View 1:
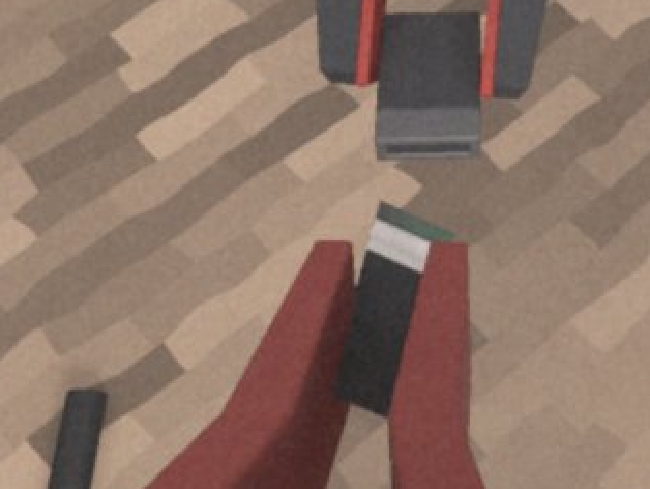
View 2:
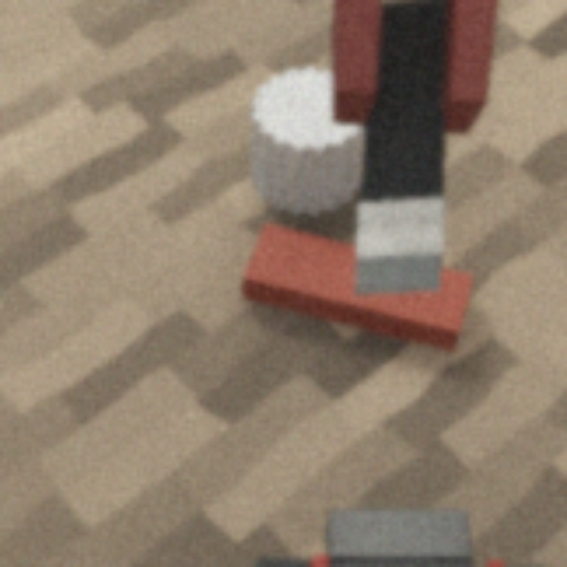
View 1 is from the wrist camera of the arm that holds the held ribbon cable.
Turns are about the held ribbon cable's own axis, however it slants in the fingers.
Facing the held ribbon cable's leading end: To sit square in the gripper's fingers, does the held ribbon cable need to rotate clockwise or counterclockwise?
Clockwise

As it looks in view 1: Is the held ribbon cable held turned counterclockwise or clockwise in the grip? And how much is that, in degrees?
Clockwise, 29 degrees
